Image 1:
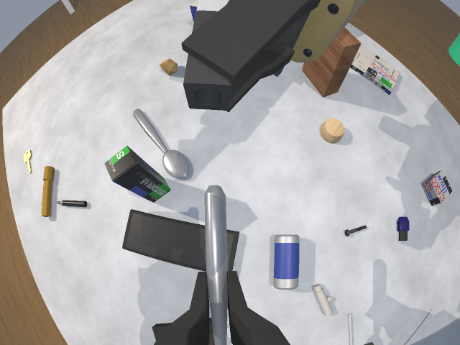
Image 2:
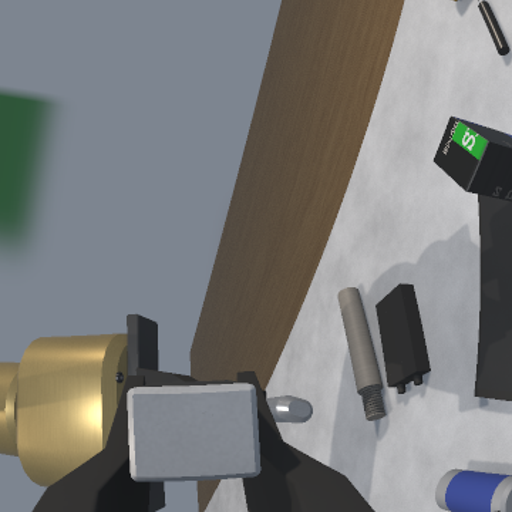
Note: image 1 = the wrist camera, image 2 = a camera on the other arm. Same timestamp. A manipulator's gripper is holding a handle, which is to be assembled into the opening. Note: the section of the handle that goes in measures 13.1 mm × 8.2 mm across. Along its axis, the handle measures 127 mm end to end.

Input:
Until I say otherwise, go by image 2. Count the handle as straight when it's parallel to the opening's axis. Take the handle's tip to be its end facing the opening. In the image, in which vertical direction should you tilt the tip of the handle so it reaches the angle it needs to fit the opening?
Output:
Down
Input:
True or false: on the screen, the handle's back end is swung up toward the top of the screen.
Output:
False
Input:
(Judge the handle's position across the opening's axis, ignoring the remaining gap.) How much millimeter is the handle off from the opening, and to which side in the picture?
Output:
34.4 mm to the right
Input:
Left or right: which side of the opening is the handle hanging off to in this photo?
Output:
right
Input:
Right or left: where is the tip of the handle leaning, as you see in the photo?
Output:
right
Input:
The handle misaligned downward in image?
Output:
Yes
